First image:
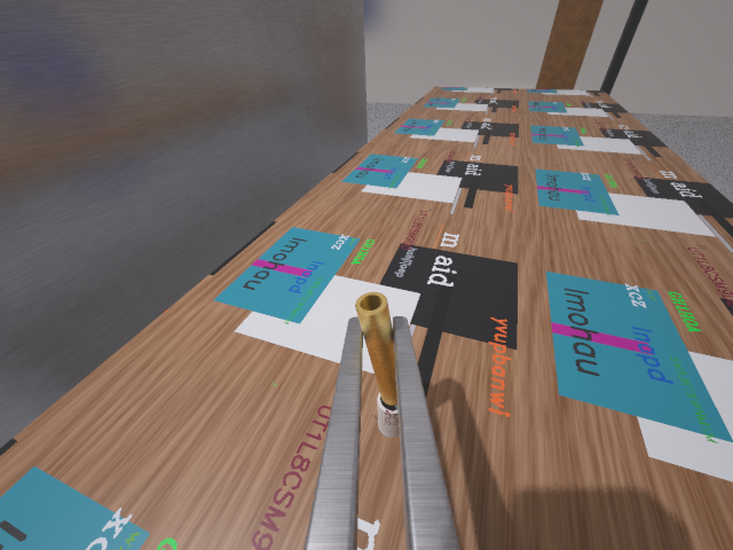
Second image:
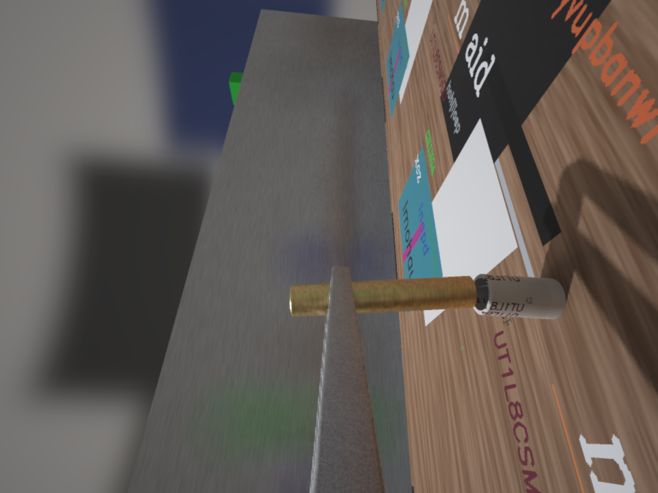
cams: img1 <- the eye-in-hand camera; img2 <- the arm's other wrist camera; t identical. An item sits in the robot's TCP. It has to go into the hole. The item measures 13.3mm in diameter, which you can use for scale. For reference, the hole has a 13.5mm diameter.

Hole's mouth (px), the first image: x=392, y=399
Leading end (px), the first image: x=392, y=393
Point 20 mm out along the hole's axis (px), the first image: x=392, y=379
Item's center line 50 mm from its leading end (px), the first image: x=379, y=339
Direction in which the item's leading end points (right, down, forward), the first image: [0.17, 0.73, 0.66]
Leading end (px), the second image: x=469, y=291
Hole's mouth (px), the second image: x=480, y=294
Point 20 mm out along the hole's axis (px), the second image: x=432, y=291
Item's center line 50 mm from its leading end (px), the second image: x=349, y=297
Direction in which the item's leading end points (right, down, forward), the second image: [1.00, -0.05, -0.02]
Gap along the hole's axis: 0.4 cm
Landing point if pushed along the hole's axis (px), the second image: x=479, y=292
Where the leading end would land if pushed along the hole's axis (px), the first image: x=392, y=397
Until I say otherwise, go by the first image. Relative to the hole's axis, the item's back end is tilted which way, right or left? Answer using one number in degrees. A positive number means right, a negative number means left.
-7.8
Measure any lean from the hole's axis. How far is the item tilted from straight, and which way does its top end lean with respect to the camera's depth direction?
2.3 degrees, top end toward the camera
